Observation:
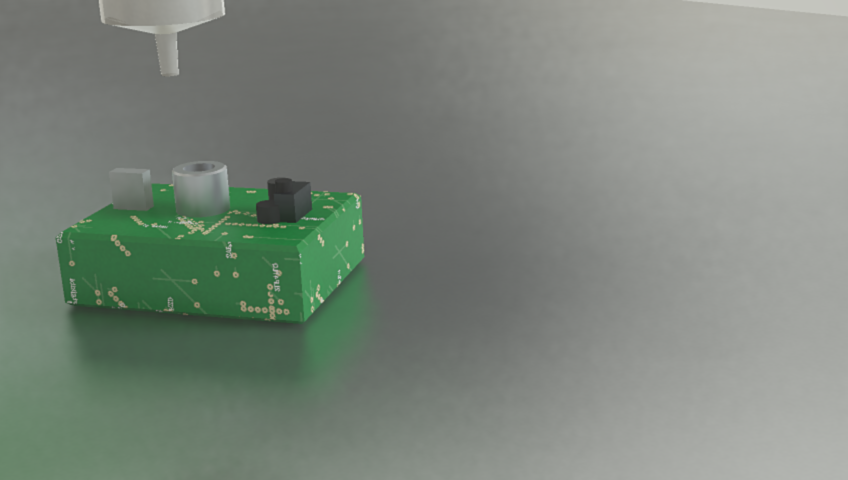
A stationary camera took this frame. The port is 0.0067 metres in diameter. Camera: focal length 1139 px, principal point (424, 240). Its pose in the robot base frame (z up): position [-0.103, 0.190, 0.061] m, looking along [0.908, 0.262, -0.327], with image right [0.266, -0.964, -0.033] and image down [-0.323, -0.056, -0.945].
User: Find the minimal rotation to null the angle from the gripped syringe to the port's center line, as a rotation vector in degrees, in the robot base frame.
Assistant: [0, 0, 0]
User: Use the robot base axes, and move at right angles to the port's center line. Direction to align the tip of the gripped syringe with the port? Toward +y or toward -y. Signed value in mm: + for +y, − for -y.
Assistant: +1
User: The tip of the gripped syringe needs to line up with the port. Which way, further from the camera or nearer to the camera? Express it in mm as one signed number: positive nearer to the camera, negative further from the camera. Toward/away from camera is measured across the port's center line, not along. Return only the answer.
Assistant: -9
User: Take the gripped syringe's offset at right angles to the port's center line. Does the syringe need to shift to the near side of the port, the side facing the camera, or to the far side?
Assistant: far
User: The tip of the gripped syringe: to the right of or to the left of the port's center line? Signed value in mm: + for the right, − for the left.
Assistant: -4
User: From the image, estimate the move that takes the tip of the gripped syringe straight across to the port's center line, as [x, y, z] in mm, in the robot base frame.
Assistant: [10.1, 1.0, 0.0]
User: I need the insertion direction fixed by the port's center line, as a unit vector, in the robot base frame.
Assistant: [0.00, 0.00, -1.00]
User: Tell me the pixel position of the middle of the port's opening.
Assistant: (199, 167)
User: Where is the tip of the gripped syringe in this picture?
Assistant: (170, 74)
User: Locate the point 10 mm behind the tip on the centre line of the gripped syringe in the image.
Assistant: (164, 23)
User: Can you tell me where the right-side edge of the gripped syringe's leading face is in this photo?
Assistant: (178, 74)
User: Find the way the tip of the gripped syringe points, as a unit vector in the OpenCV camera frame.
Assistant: [0.03, 0.94, 0.33]
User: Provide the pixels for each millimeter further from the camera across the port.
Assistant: 1.2
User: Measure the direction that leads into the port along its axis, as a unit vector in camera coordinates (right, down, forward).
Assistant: [0.03, 0.94, 0.33]
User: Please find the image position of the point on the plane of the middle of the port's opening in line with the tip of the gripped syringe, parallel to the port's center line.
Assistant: (181, 180)
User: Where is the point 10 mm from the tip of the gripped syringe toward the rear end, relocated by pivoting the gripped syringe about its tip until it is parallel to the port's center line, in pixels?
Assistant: (164, 23)
